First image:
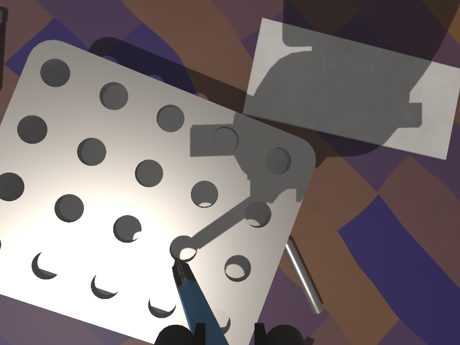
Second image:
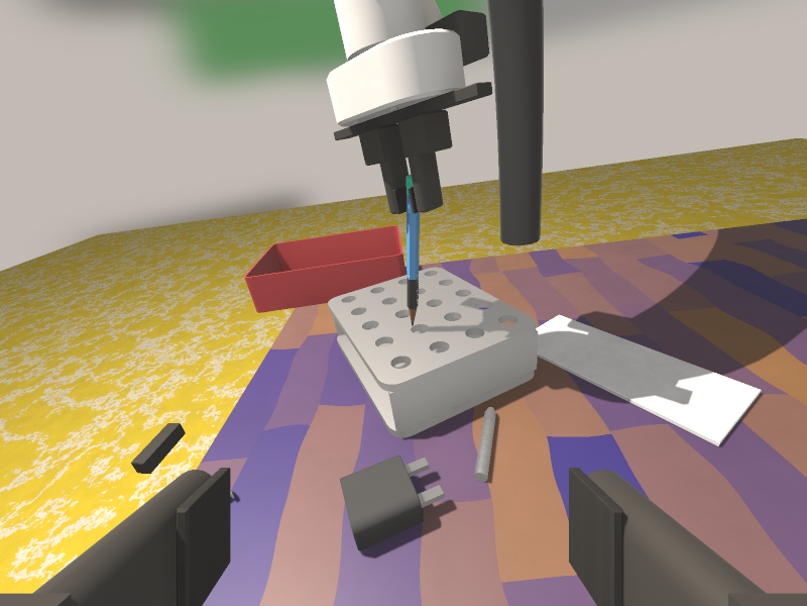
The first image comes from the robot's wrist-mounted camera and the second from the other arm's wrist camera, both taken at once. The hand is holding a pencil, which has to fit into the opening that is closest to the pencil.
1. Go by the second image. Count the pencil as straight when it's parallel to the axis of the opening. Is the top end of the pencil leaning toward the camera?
Yes
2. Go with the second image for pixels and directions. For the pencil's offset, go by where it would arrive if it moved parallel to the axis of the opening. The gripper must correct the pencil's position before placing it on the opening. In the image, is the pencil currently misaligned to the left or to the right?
To the left
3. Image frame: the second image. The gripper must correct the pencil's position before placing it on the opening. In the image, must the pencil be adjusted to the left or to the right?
To the right
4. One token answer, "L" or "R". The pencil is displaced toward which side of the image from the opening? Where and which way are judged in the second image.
L
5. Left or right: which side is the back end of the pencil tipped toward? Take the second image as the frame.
Right
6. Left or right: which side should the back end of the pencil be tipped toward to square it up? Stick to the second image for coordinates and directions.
Left
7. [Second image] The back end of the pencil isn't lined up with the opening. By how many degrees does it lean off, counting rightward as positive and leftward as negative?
+7°
